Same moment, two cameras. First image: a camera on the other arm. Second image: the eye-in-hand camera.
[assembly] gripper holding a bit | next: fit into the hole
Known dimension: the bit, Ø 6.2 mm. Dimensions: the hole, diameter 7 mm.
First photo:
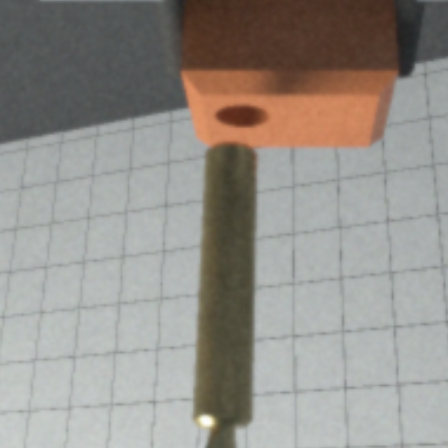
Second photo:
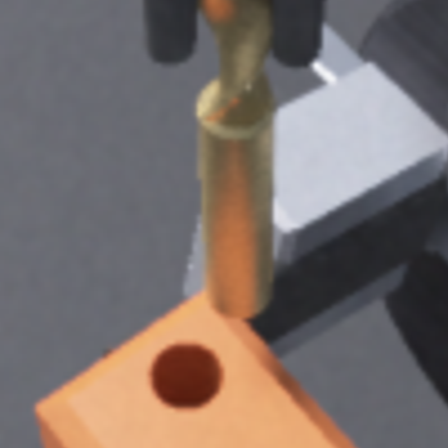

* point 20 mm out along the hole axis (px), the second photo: (180, 269)
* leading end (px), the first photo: (231, 149)
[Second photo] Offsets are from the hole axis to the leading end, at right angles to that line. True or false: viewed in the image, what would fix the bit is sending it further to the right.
False
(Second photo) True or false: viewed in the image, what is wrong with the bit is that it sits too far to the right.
True
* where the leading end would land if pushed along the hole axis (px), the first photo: (233, 93)
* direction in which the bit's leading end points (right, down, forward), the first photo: [0.00, -0.87, 0.49]
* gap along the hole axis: 7.3 mm
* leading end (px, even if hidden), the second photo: (238, 291)
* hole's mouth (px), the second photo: (186, 375)
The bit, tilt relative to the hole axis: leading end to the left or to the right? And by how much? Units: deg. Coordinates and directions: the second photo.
0.0°
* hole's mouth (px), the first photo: (242, 116)
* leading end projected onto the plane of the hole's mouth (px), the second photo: (238, 329)
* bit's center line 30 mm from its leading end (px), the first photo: (222, 424)
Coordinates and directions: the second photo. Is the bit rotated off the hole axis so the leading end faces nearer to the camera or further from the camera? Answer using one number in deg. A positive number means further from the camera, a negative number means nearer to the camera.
0.0
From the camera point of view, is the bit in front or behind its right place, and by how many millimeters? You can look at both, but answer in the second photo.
Behind, 4.7 mm
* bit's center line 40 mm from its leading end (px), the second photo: (236, 26)
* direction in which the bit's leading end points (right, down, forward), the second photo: [0.02, 0.61, 0.79]
